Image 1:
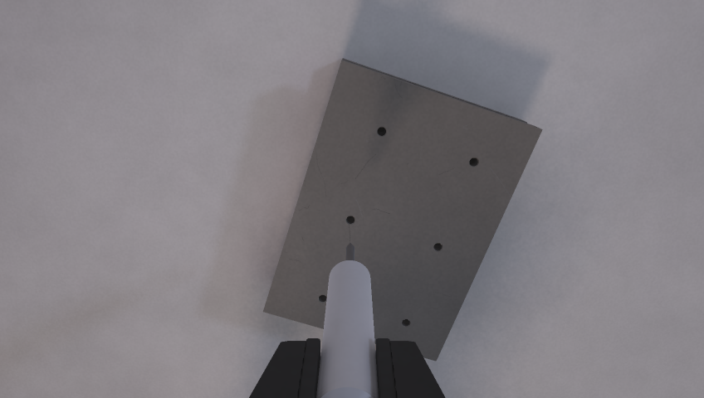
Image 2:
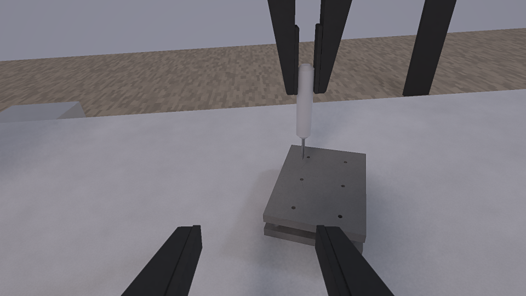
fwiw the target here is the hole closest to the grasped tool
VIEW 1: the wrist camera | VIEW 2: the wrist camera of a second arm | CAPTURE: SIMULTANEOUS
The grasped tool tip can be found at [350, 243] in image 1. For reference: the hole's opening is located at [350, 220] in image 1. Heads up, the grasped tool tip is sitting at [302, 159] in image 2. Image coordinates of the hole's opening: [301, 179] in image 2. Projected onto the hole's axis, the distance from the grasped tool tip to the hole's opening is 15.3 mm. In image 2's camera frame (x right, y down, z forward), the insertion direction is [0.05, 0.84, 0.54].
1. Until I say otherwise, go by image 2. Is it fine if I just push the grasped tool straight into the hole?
Yes. It's lined up and straight, so push it straight in.
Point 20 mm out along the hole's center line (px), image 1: [350, 251]
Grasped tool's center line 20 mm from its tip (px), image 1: [349, 284]
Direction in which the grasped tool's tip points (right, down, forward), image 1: [0.00, -0.31, 0.95]
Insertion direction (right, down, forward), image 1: [0.00, -0.31, 0.95]
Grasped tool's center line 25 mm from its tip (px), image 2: [303, 122]
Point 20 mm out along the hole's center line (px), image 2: [302, 153]
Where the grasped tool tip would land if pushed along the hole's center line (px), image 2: [301, 179]
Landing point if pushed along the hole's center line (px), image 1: [350, 220]
